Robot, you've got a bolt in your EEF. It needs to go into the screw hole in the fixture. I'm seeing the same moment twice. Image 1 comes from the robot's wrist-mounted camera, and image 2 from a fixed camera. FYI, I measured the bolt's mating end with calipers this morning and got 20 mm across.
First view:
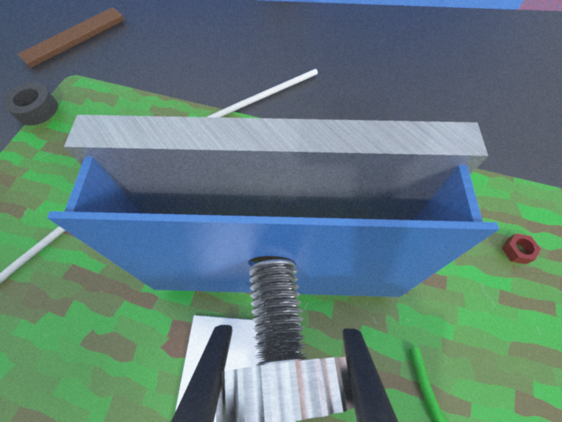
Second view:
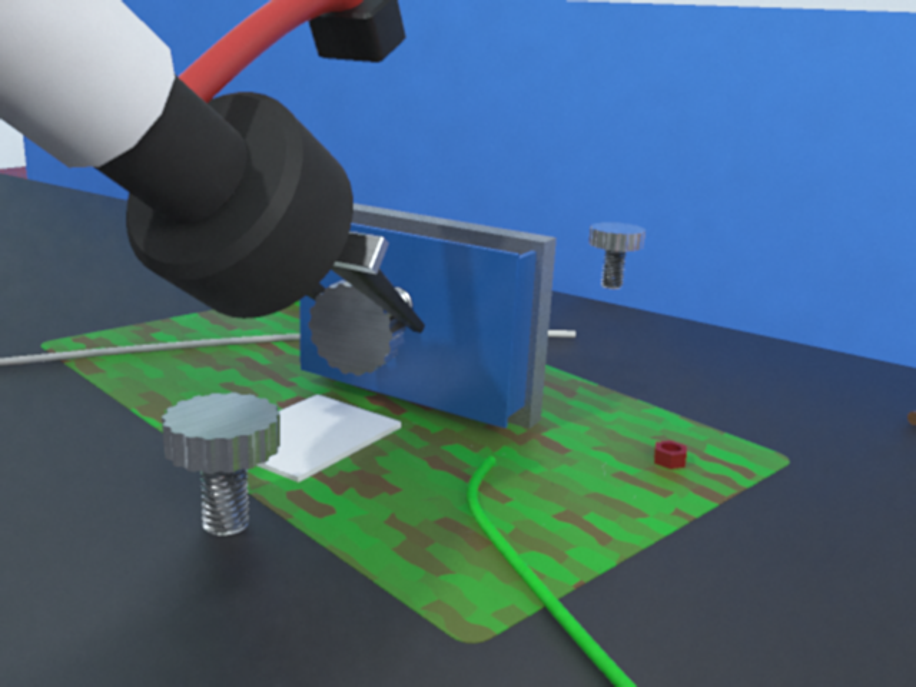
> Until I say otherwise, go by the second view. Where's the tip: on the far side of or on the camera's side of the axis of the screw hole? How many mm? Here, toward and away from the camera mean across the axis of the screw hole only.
camera's side, 0.6 mm
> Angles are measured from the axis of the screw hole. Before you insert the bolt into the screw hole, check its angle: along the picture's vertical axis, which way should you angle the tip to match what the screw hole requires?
Down
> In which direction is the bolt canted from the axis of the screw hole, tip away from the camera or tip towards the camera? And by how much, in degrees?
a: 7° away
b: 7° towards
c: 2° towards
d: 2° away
a
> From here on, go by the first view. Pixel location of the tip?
[272, 266]
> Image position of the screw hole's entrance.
[271, 263]
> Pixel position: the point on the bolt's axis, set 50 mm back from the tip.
[286, 404]
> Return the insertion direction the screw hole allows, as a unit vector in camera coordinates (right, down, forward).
[0.03, -0.89, 0.45]
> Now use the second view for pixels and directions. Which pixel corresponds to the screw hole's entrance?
[397, 305]
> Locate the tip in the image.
[396, 304]
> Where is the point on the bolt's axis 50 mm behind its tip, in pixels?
[352, 328]
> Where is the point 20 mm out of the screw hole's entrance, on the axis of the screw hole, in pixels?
[376, 313]
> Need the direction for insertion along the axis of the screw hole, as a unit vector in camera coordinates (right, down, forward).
[0.51, -0.26, 0.82]
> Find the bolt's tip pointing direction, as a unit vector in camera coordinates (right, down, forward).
[0.39, -0.28, 0.88]
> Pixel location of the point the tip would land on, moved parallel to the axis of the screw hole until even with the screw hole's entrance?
[398, 303]
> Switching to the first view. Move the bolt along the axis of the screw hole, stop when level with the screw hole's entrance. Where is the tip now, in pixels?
[272, 263]
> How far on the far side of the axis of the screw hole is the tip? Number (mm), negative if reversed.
-0.9
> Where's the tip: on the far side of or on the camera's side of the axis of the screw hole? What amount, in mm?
camera's side, 0.9 mm
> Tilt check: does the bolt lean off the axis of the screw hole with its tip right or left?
left
